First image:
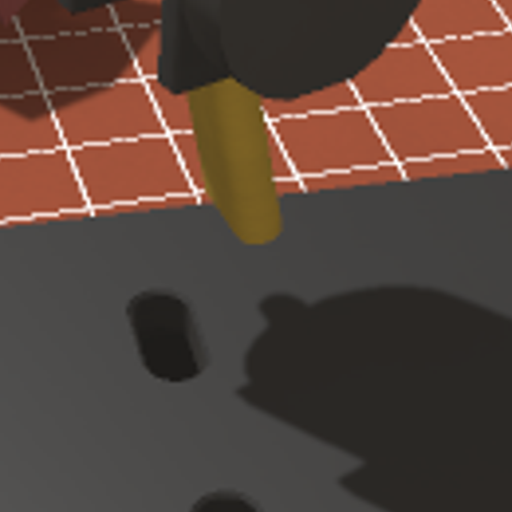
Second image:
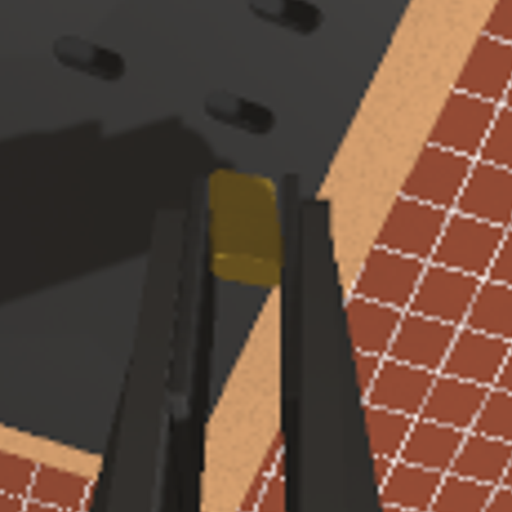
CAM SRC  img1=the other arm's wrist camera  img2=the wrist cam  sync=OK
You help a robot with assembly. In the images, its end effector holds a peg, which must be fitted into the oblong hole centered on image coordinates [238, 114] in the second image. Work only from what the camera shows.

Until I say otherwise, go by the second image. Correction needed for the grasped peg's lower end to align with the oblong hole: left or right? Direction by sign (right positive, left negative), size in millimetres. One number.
-0.4

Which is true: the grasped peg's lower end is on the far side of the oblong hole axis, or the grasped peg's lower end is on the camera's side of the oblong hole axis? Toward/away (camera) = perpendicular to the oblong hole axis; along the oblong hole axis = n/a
far side

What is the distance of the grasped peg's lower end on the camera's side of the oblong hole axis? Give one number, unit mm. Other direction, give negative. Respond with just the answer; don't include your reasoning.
-6.1

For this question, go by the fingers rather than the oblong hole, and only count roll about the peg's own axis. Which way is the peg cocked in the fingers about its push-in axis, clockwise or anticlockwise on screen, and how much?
clockwise, 14°

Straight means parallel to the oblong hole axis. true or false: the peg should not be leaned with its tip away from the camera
true

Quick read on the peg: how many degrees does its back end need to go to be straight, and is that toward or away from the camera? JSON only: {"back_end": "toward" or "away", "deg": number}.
{"back_end": "away", "deg": 10}

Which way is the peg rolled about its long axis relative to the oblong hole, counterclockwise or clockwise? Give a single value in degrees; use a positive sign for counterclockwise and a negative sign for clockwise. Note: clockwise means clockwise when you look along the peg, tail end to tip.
10

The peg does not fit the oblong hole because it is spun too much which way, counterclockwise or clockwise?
counterclockwise

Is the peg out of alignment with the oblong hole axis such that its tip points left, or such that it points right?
left

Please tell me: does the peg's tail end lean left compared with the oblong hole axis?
no
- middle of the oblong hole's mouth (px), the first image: (168, 333)
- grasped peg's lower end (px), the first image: (243, 208)
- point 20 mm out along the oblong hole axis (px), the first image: (168, 81)
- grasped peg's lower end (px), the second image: (240, 185)
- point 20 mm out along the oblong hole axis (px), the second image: (237, 187)
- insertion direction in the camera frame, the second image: [-0.05, -0.50, 0.86]
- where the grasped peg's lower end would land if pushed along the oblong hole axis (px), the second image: (241, 157)
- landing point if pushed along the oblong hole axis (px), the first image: (241, 299)
